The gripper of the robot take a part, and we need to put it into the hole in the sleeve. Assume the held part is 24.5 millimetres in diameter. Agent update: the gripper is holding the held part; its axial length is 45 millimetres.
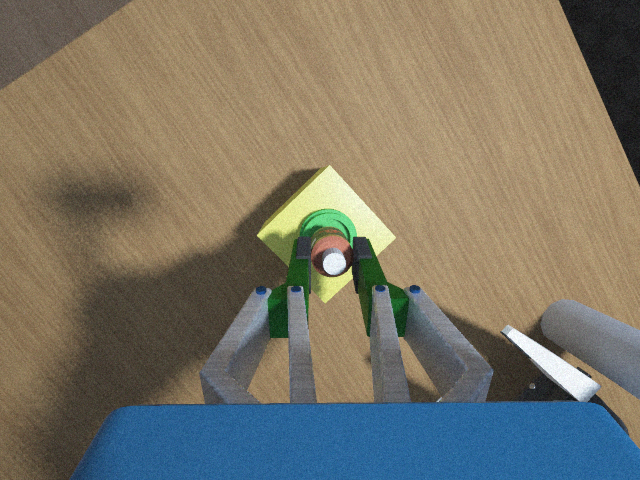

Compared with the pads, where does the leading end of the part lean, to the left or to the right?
left

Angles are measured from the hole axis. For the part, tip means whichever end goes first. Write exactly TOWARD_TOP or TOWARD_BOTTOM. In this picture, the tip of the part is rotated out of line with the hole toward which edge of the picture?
TOWARD_TOP

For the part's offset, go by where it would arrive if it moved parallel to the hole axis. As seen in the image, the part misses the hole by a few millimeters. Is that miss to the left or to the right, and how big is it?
To the left, 1.6 mm

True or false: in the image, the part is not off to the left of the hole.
False

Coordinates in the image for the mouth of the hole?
[329, 239]

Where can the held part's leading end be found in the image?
[328, 244]

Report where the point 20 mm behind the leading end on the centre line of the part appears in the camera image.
[330, 251]

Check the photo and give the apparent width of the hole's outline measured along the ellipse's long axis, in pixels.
43

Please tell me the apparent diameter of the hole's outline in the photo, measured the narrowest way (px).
42

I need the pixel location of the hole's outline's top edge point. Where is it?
[329, 218]

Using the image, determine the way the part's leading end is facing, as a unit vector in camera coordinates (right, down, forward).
[-0.04, -0.22, 0.97]

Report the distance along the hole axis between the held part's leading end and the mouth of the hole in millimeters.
Hard to tell when looking along the axis: probably 0 to 18 mm. A side view would settle it.

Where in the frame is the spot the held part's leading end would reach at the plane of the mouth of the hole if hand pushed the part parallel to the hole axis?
[326, 241]

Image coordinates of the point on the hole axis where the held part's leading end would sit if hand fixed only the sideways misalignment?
[331, 242]
